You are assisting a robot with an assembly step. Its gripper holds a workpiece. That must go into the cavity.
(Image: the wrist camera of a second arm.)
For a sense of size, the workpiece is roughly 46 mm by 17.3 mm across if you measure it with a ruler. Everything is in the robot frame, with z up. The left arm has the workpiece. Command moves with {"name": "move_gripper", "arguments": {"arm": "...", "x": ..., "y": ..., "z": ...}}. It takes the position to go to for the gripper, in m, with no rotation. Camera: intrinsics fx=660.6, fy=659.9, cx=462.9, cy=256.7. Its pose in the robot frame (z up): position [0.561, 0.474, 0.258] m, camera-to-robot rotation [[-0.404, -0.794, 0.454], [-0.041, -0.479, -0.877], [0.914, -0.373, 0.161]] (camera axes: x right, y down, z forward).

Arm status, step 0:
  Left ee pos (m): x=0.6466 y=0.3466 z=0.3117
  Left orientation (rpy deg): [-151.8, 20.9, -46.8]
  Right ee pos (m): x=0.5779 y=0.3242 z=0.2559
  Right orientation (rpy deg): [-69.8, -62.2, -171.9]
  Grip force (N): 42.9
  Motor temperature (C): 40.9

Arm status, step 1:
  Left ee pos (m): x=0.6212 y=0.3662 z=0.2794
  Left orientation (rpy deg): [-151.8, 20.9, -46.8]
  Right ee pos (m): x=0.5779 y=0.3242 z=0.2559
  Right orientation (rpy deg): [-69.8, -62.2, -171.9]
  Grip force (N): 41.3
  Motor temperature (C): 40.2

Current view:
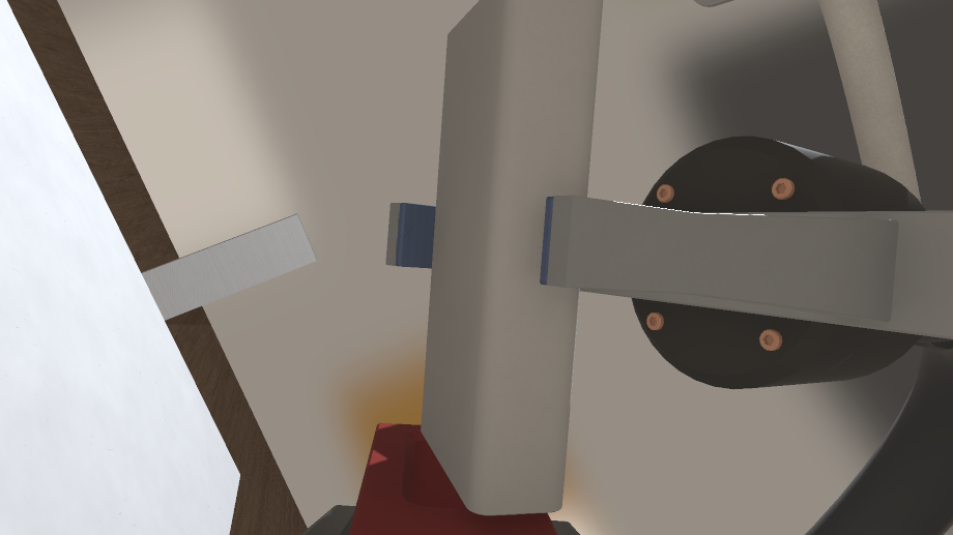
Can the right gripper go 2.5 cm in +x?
{"name": "move_gripper", "arguments": {"arm": "right", "x": 0.6029, "y": 0.3242, "z": 0.2559}}
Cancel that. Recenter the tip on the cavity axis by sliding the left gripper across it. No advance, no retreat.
{"name": "move_gripper", "arguments": {"arm": "left", "x": 0.6285, "y": 0.3572, "z": 0.2765}}
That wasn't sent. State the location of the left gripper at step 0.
x=0.6466 y=0.3466 z=0.3117
